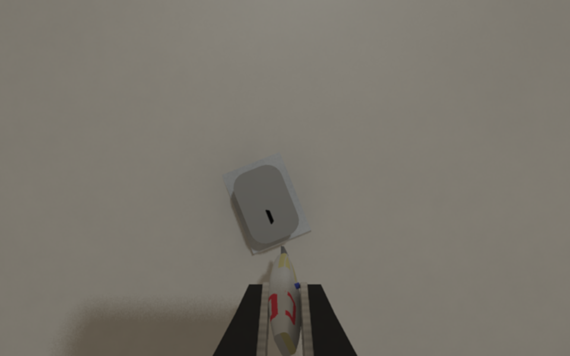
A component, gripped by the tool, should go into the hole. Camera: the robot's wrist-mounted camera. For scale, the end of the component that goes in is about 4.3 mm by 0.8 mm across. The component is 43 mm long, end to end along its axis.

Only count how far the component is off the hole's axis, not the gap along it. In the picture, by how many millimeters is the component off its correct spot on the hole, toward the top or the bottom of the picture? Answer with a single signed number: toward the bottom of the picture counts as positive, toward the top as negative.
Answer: +9.8 mm
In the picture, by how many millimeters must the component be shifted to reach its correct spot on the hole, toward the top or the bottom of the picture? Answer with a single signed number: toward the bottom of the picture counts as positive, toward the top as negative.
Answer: -9.8 mm
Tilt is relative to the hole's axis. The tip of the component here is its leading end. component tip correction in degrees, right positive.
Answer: -2
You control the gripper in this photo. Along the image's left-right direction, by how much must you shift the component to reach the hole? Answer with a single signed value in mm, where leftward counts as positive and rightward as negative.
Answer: +4.4 mm
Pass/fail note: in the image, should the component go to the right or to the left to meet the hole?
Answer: To the left
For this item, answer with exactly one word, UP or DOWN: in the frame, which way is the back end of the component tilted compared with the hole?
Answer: DOWN
